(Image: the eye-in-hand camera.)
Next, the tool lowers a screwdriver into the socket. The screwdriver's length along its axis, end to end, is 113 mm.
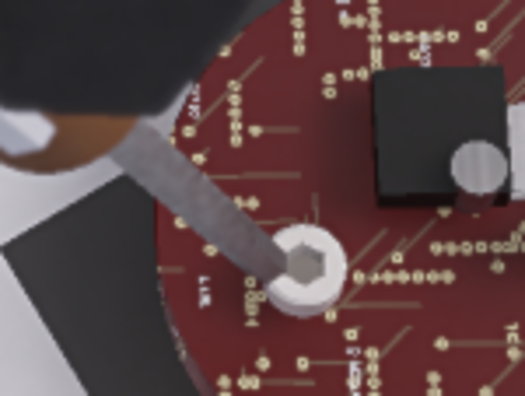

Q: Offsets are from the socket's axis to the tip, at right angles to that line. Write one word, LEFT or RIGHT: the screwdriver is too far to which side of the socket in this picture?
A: LEFT
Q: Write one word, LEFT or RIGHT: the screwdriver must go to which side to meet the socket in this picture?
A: RIGHT
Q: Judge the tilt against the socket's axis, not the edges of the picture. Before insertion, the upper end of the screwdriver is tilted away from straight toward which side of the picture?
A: Left
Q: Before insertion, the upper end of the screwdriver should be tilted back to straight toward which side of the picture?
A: Right
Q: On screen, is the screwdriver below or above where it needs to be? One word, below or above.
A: below
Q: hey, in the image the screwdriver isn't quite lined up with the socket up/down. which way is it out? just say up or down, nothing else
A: down
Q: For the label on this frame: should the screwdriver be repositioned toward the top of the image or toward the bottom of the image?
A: Top
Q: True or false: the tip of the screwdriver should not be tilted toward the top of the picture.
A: False
